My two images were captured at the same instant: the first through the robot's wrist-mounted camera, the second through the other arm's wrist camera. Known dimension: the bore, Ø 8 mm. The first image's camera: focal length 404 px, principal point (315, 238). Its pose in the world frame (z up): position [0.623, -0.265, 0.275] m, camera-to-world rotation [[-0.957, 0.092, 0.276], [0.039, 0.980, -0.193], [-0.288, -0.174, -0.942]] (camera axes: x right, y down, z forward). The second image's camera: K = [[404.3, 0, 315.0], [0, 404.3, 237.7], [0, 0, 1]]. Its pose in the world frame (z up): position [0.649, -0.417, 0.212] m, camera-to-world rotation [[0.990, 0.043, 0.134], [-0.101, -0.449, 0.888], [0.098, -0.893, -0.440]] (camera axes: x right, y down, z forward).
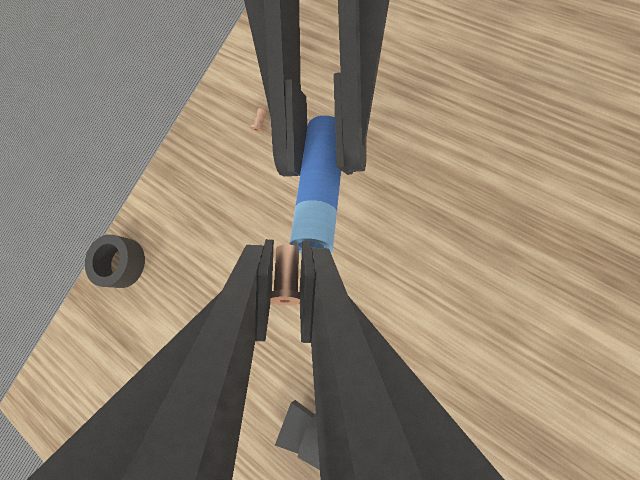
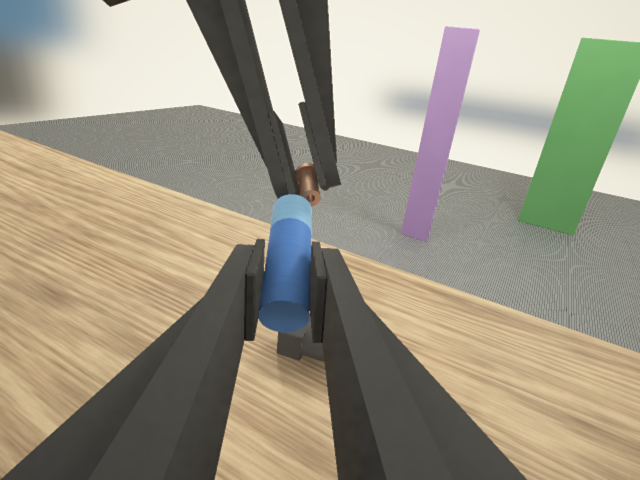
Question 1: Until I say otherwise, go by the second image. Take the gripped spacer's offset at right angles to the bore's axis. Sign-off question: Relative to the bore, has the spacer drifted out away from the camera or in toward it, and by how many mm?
In toward the camera, 3.9 mm

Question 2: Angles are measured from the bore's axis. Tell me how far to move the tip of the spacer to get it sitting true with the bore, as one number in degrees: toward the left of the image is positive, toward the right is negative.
5°

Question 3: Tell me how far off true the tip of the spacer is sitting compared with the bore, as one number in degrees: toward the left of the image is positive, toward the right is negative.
-5°
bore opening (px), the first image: (311, 247)
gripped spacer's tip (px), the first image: (287, 249)
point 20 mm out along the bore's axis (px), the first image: (303, 311)
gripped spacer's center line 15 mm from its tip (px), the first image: (285, 297)
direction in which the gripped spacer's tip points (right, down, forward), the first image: [0.02, -0.91, 0.41]
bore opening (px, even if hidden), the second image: (292, 210)
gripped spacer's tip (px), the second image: (310, 198)
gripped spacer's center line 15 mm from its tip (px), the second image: (307, 175)
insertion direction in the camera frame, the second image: [-0.01, 0.66, -0.75]
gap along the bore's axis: 2.3 mm
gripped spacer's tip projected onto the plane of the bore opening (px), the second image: (310, 202)
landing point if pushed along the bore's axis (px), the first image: (288, 242)
